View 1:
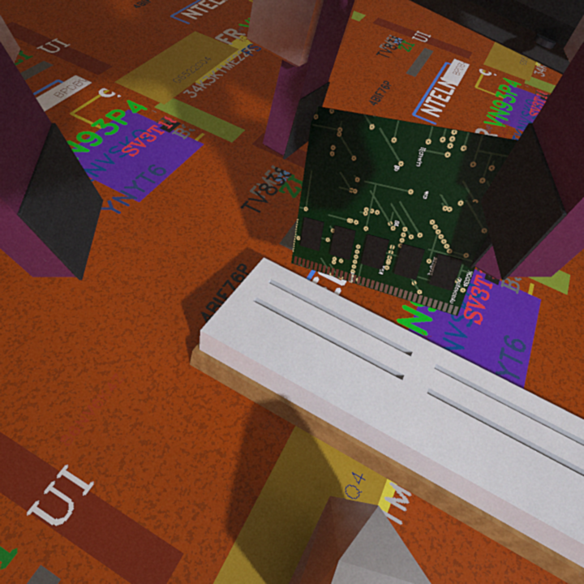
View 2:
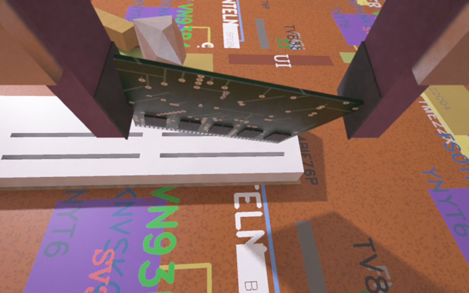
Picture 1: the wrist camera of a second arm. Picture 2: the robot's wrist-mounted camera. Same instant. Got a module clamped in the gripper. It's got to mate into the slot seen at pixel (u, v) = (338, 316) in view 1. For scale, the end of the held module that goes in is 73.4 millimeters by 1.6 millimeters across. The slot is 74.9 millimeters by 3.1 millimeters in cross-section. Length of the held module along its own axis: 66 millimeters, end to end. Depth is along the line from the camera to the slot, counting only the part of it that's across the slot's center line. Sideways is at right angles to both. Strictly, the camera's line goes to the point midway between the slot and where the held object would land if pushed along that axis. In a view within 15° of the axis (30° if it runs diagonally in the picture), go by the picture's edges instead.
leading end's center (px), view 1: (368, 287)
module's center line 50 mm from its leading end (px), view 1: (397, 167)
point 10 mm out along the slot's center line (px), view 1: (344, 302)
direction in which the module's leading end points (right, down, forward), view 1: [-0.13, 0.88, 0.46]
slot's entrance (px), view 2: (223, 154)
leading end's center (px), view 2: (211, 134)
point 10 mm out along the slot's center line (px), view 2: (224, 147)
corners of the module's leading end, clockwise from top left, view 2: (139, 123), (274, 140), (274, 143), (138, 126)
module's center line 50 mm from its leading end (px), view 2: (241, 101)
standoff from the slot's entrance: 24.9 mm
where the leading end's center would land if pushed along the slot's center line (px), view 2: (212, 155)
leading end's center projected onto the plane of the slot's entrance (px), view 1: (351, 322)
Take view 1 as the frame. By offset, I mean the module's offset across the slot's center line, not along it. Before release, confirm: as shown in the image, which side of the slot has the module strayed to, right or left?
Right
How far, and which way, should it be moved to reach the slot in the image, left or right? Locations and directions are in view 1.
6.7 mm left
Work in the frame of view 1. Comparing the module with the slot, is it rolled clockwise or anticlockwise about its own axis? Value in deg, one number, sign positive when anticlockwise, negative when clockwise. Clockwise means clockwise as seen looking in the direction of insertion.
-3
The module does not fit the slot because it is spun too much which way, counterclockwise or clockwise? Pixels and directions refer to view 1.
clockwise
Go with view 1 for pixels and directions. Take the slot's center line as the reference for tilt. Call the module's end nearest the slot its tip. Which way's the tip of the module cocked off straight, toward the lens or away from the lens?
Toward
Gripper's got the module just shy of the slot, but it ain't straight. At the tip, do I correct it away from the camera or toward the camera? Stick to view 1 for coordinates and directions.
Away
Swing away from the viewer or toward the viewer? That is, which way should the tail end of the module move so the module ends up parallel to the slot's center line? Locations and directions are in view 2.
away
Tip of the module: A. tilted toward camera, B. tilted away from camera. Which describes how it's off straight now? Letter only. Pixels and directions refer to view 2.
B
